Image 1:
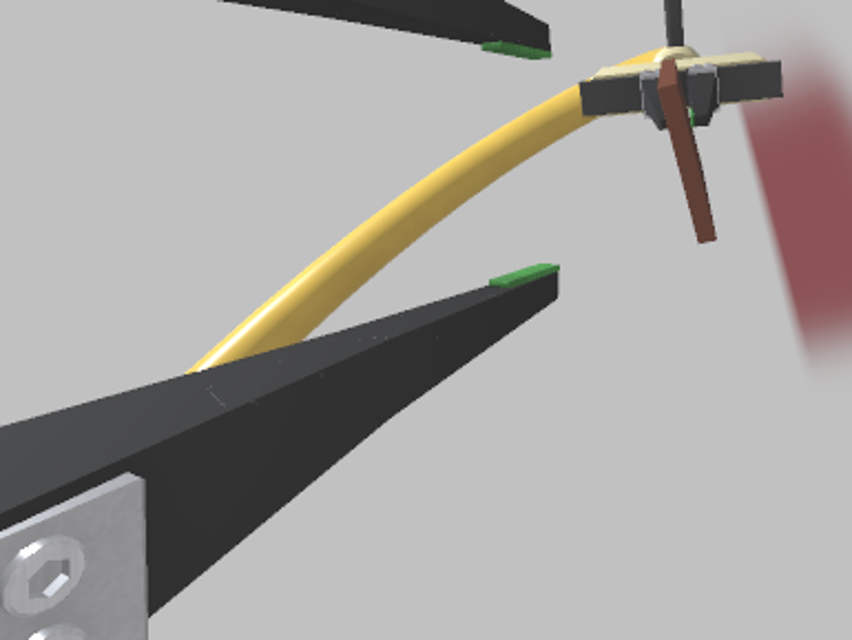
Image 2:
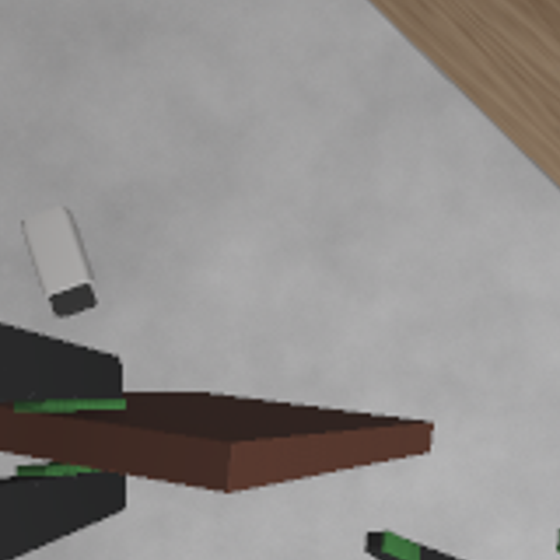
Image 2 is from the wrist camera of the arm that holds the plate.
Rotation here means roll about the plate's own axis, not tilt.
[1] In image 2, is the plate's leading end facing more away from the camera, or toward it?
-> Away
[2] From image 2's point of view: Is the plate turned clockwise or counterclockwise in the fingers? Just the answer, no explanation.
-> Clockwise
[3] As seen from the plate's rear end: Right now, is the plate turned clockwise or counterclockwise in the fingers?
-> Clockwise
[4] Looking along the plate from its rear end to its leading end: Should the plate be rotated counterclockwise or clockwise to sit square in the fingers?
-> Counterclockwise
